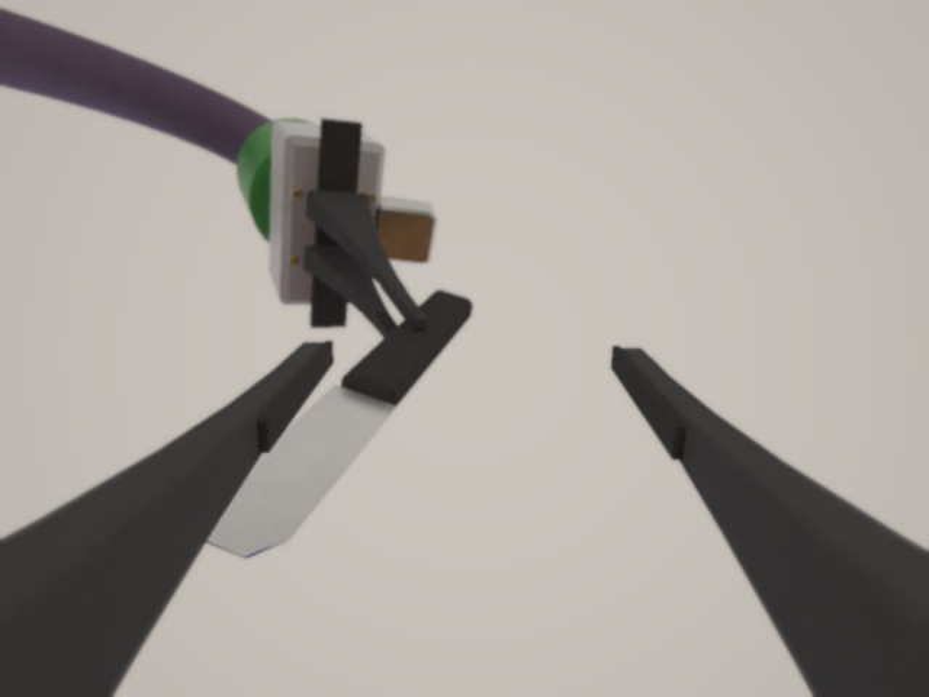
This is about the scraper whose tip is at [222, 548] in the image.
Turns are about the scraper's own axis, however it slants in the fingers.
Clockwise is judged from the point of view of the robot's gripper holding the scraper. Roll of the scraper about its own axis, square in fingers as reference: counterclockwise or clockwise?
counterclockwise
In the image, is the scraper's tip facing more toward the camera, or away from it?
toward
